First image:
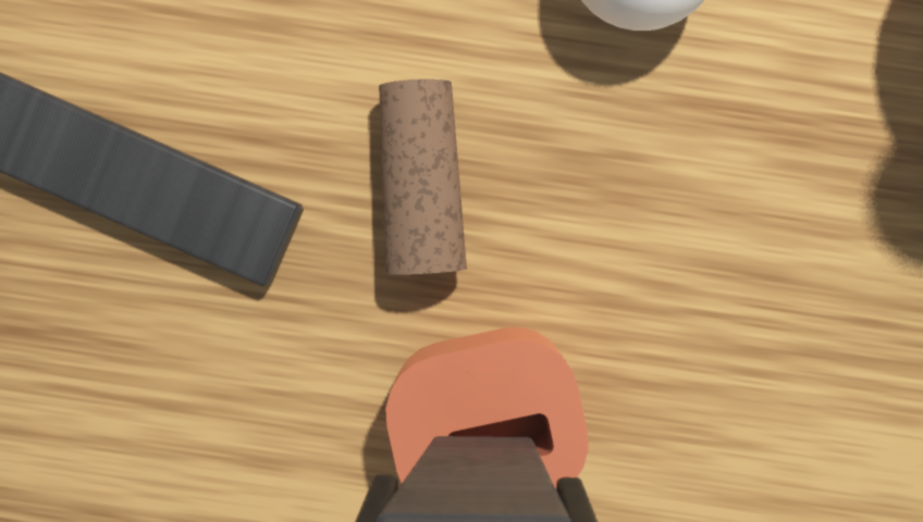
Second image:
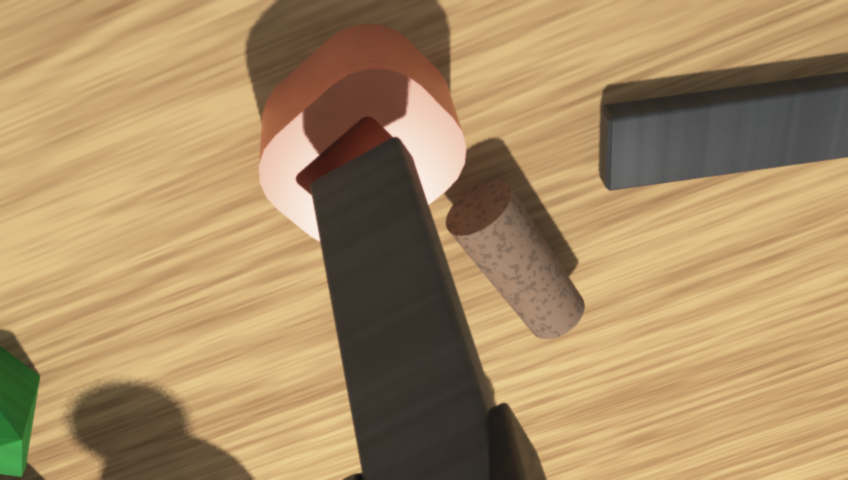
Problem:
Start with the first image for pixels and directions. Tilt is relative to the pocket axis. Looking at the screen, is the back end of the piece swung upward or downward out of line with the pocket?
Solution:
upward
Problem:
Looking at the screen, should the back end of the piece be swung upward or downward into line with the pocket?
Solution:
downward
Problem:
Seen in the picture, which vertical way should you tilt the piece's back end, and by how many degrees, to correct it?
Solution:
Down, 8.0°
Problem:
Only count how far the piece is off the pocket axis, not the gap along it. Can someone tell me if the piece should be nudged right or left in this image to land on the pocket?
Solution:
It should be nudged right.
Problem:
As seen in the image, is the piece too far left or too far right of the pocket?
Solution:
Too far left
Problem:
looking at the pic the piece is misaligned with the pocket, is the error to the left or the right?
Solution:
to the left
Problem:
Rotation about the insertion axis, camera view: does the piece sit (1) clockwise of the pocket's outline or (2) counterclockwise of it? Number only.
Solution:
1
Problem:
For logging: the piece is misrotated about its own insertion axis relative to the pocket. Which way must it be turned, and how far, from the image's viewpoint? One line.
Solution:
counterclockwise 12.7 degrees
